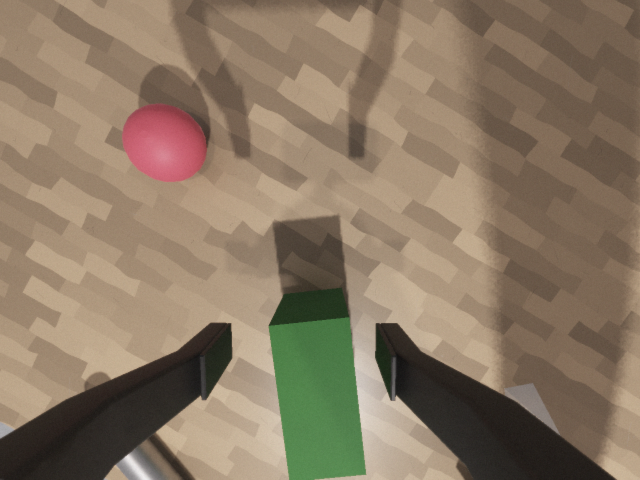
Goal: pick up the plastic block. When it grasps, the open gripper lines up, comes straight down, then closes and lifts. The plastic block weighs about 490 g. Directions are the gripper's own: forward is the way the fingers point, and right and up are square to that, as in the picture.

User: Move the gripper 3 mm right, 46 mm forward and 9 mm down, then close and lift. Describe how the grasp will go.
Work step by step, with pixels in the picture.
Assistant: Open fingertips: (257, 323) and (366, 323)
Their height above the table: 84 mm
Way in: clear.
Between the pads: nothing. They close 5 mm short of it.
Answer: The fingers miss it, and close on air.
